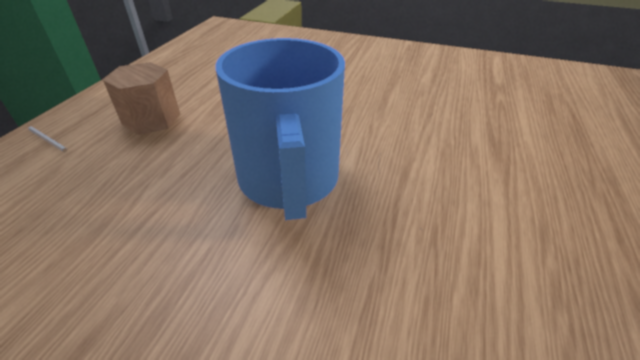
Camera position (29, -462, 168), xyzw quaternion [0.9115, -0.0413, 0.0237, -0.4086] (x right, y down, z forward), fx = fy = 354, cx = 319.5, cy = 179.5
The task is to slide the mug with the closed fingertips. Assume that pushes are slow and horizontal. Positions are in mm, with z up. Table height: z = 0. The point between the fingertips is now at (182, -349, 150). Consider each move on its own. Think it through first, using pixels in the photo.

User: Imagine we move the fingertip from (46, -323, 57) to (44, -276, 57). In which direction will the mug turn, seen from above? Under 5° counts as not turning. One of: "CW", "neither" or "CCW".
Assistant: Center of mass: (286, 136)
Path: (326, 159) to (313, 110)
Looking along the push, its line passes 17 mm right of the center of mass.
Pushing on the right turns it counterclockwise.
Answer: CCW

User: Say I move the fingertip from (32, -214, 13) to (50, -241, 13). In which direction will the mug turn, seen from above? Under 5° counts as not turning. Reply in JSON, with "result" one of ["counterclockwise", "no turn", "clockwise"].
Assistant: Center of mass: (286, 136)
Path: (293, 119) to (317, 137)
Looking along the push, its line passes 36 mm left of the center of mass.
Pushing on the left turns it clockwise.
Answer: {"result": "clockwise"}

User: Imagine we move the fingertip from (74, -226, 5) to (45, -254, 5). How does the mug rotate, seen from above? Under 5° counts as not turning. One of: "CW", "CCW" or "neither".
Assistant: Center of mass: (286, 136)
Path: (346, 134) to (312, 156)
The line of the push goes through the center of mass.
That leaves almost no lever to turn it.
Answer: neither

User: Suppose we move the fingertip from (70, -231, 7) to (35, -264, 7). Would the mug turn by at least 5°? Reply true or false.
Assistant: Center of mass: (286, 136)
Path: (341, 135) to (299, 164)
The line of the push goes through the center of mass.
That leaves almost no lever to turn it.
Answer: false
